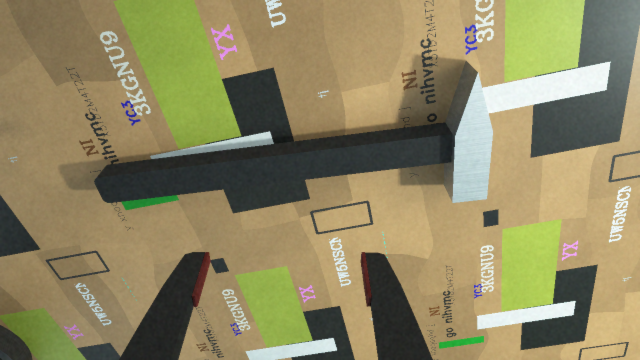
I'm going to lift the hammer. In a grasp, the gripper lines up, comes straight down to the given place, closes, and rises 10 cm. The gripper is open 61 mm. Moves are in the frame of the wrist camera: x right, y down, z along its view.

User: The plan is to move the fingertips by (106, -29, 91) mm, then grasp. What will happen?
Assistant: It's held firmly, and lifts cleanly.

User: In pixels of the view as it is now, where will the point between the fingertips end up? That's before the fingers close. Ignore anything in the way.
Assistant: (470, 183)

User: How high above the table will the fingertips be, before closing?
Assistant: 17 mm

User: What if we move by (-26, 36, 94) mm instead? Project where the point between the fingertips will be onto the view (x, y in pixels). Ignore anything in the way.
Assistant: (256, 287)

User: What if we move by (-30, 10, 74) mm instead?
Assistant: (243, 250)
